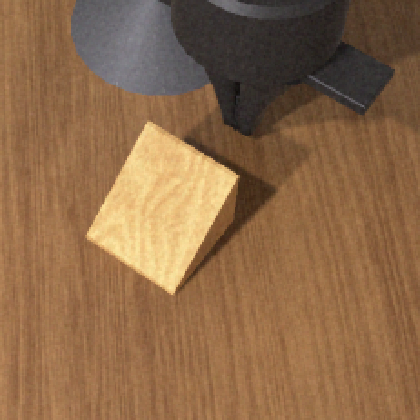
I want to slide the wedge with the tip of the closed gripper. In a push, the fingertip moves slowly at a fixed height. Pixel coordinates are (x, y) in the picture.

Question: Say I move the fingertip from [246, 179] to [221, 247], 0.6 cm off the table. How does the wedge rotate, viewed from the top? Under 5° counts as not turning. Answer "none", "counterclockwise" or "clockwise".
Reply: clockwise
